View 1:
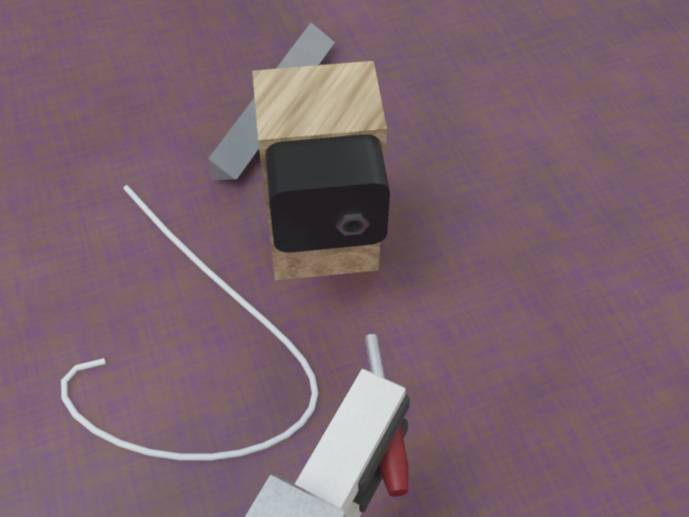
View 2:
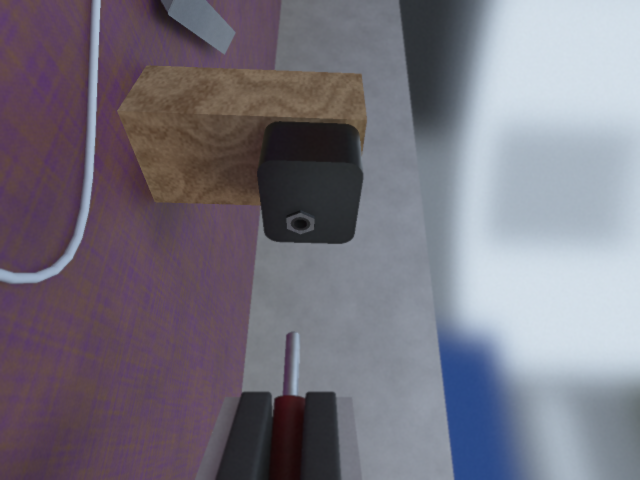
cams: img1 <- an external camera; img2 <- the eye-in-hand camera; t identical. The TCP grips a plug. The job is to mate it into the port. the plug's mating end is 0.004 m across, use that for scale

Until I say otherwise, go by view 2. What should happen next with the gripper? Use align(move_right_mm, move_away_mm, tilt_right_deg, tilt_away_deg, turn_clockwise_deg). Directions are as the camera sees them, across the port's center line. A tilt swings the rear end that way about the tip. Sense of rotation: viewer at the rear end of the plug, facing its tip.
align(0.2, -0.3, -1, -1, 0)
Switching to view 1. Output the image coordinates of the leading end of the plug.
(370, 336)
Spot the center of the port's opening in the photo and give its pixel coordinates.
(352, 226)
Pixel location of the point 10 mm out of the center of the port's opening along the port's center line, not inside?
(356, 250)
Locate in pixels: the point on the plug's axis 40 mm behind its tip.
(392, 459)
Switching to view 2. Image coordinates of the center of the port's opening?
(300, 223)
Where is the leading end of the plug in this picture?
(293, 333)
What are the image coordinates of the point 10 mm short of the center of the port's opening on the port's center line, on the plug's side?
(299, 245)
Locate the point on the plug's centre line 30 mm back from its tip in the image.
(287, 453)
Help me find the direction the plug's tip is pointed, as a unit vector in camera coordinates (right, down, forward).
[0.00, -0.78, 0.63]
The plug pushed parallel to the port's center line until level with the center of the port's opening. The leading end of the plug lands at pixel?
(299, 224)
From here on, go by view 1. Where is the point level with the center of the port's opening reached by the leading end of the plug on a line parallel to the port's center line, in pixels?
(353, 226)
